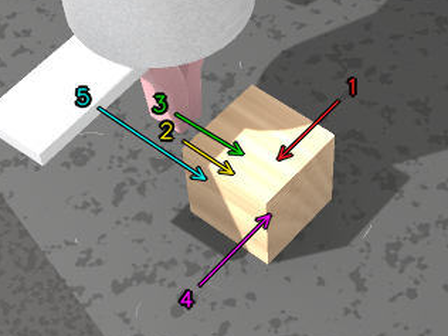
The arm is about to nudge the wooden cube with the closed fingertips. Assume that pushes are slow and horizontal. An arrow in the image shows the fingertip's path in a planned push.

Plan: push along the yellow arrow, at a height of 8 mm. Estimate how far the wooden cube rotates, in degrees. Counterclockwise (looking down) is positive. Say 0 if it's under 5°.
0

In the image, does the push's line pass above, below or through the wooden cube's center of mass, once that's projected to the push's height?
Through it

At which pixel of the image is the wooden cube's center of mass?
[260, 174]

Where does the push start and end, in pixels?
From [183, 141] to [232, 173]
